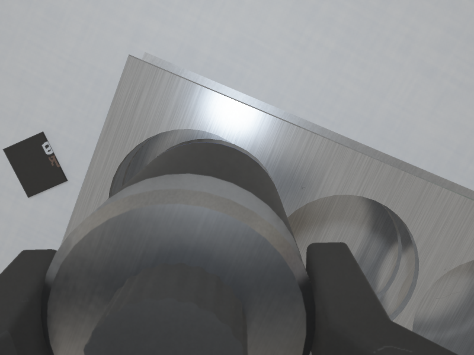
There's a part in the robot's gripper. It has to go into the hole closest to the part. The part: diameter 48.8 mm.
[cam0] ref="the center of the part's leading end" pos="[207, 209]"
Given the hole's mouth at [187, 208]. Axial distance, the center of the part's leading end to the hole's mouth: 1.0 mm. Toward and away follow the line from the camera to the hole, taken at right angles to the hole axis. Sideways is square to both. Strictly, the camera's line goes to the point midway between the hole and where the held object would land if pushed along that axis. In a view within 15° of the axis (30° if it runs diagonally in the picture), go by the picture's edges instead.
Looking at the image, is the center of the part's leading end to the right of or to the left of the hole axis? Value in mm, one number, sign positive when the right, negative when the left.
6
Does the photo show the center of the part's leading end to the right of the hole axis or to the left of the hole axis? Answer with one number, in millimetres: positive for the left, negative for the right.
-6
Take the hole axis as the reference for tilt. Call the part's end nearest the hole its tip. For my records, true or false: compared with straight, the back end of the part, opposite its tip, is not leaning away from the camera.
False
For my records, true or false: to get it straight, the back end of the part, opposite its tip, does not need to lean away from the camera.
True
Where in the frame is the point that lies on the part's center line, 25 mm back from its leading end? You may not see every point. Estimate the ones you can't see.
[200, 235]
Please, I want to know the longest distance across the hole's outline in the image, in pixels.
159
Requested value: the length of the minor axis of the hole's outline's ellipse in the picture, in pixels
152
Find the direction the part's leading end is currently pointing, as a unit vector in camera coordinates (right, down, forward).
[0.01, -0.21, 0.98]
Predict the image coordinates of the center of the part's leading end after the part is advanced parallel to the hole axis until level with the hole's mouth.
[207, 209]
